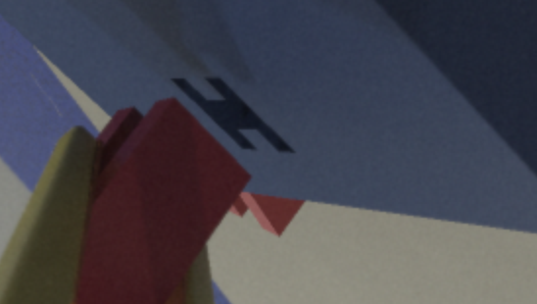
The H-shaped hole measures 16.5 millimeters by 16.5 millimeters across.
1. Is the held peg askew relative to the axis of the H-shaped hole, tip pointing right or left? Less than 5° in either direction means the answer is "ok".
ok

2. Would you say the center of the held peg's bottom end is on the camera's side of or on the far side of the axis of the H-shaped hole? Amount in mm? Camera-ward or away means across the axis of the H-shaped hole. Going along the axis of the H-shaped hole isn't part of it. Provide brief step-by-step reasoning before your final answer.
Tip at (183, 142), H-shaped hole at (231, 115)
Gap along the axis ≈ 8.9 mm
Pushed straight in, it lands at (219, 95)
Its miss has a component of 8.2 px towards the camera
Scale that way ≈ 2.03 px/mm
Offset = 8.2 / 2.03 = 4.0 mm
Answer: Camera's side, 4.0 mm

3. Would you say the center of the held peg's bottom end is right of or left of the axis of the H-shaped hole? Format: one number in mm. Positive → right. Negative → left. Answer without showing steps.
-3.1

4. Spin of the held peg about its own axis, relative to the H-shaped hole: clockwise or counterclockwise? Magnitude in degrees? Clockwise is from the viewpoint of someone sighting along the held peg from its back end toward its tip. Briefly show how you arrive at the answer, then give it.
Across its tip, its midline runs from (145, 103) to (220, 180)
Matched to the H-shaped hole, that would run from (145, 103) to (220, 180)
So it's rolled about 0°
Answer: 0°

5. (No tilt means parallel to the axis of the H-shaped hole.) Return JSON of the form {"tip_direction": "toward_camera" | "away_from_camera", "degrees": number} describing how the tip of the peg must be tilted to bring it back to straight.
{"tip_direction": "toward_camera", "degrees": 9}

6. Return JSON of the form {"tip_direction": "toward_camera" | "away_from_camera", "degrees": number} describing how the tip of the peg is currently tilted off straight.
{"tip_direction": "away_from_camera", "degrees": 9}
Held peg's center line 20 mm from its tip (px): (103, 251)
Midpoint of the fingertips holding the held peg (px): (135, 188)
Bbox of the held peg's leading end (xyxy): [123, 98, 245, 182]
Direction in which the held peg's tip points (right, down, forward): [0.53, -0.72, 0.45]
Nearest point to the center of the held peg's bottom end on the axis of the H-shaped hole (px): (196, 161)
